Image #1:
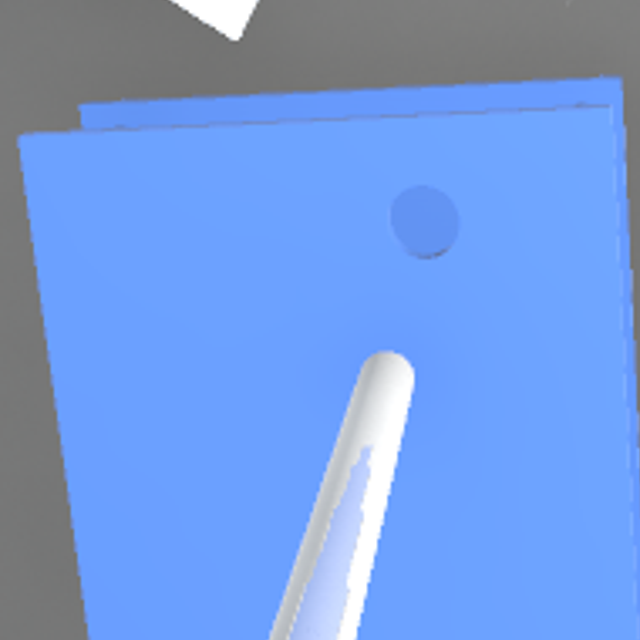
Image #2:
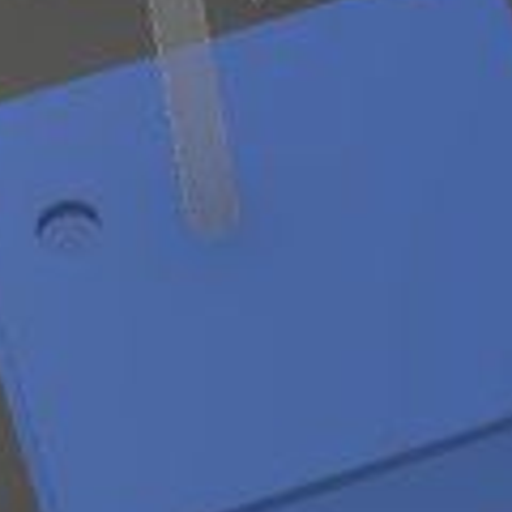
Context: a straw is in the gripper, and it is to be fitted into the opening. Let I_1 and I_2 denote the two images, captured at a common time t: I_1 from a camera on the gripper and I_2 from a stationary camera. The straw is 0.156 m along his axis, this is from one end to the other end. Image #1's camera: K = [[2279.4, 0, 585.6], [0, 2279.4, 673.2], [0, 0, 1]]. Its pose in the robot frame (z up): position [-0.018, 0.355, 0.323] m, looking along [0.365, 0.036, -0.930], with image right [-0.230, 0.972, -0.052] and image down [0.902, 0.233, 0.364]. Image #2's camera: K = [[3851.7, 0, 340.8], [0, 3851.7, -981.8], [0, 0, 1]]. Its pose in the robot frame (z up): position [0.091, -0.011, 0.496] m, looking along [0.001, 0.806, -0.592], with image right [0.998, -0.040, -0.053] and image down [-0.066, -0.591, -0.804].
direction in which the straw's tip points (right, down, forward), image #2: [0.10, 0.84, 0.54]
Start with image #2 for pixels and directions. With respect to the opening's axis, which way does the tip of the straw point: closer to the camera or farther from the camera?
closer
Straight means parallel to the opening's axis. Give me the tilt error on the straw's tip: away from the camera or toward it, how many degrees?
Toward the camera, 4°
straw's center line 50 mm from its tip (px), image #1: (359, 476)
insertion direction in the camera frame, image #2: [0.05, 0.80, 0.59]
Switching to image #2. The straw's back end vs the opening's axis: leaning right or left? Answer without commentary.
left
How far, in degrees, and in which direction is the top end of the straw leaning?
2° to the left
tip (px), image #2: (214, 218)
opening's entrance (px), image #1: (423, 222)
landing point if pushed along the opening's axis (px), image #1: (387, 377)
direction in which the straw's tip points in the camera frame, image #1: [-0.02, -0.34, 0.94]
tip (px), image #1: (386, 378)
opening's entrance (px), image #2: (68, 227)
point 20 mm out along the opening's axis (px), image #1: (403, 252)
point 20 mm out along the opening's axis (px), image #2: (54, 139)
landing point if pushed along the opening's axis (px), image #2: (214, 220)
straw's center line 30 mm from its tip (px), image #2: (188, 73)
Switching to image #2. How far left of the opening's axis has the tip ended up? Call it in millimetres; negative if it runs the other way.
-20.7
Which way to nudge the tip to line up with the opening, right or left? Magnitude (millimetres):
left, 20.7 mm
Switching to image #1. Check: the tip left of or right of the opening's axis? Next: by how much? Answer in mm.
left, 5.2 mm
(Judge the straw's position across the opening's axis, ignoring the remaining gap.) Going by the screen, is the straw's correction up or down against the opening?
The correction is up on the screen.
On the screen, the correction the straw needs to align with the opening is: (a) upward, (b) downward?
(a) upward
